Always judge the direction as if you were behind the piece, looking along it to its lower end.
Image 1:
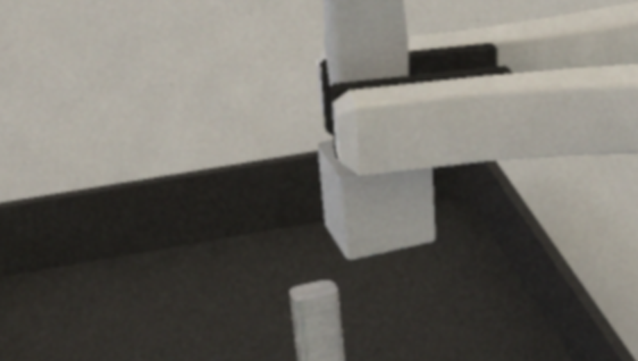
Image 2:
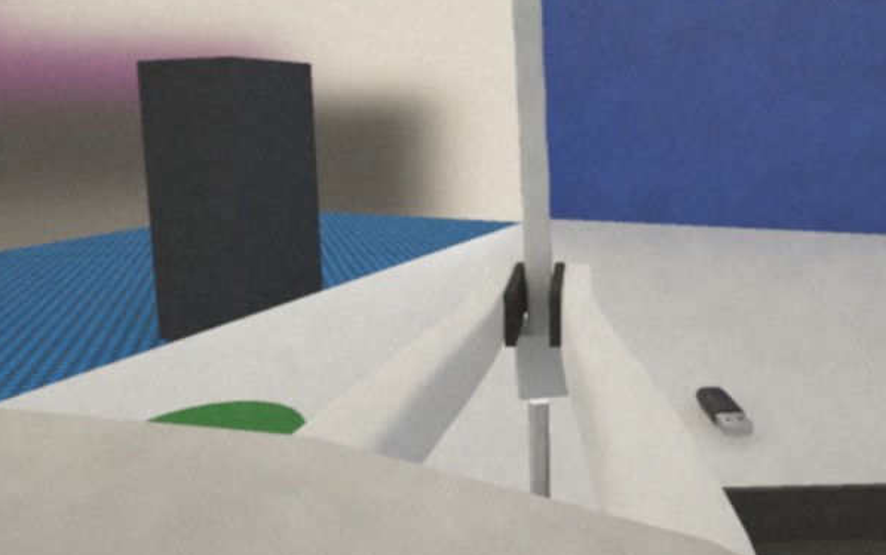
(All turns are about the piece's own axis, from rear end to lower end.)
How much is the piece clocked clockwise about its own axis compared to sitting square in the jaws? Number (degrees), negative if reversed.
-8
